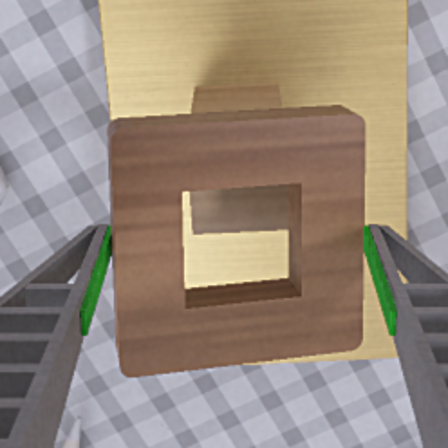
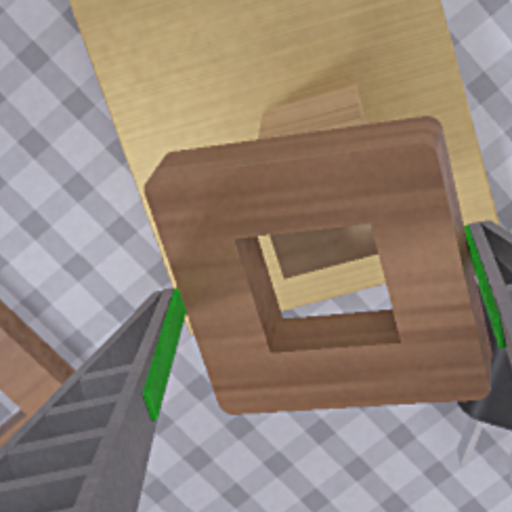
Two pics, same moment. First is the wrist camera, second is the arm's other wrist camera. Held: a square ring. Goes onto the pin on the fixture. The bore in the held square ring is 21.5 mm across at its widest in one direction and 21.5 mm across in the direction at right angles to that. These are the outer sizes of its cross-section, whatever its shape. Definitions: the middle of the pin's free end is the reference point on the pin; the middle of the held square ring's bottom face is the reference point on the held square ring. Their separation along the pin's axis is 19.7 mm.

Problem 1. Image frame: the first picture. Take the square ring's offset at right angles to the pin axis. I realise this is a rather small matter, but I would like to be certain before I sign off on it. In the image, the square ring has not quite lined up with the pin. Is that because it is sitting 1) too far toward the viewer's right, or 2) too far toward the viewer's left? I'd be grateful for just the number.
2
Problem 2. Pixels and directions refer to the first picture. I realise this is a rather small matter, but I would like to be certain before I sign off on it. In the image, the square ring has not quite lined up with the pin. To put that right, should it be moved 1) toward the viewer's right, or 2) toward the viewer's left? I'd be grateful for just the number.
1
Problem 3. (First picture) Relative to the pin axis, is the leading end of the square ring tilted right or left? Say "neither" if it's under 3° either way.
Left
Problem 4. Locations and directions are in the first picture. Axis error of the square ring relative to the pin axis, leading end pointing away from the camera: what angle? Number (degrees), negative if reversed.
7
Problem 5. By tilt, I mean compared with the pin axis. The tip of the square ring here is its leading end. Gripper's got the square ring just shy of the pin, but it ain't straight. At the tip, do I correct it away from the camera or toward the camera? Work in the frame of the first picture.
Toward
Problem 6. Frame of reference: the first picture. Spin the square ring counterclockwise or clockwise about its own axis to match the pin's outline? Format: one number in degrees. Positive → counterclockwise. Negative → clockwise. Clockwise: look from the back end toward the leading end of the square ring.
3
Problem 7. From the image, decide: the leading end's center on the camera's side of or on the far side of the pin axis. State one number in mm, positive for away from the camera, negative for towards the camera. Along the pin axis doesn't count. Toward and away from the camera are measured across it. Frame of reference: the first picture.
0.1
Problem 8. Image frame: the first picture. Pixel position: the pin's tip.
[238, 186]
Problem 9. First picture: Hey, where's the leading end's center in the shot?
[232, 229]
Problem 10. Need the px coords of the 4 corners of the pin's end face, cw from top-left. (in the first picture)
[185, 142], [287, 137], [290, 230], [192, 234]
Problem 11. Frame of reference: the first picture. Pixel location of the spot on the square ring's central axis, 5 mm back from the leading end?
[238, 238]
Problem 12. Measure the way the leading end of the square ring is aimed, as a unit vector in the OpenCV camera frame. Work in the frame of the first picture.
[-0.22, -0.17, 0.96]
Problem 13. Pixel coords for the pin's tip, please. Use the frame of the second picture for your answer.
[322, 213]
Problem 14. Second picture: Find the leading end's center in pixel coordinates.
[329, 258]
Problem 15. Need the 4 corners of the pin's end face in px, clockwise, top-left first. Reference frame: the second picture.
[249, 175], [363, 144], [394, 250], [283, 279]
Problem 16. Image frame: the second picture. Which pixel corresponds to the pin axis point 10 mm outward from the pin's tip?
[322, 235]
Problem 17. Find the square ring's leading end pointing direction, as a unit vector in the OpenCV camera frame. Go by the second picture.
[0.19, -0.42, 0.89]
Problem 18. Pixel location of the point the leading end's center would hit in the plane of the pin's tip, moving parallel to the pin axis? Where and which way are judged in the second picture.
[328, 211]
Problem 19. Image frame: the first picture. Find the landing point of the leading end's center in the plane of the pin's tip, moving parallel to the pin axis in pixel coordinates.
[233, 187]
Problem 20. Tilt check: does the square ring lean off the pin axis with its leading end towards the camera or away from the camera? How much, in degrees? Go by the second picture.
Towards, 9°
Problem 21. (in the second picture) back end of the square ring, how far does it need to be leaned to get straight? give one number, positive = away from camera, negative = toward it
-9°
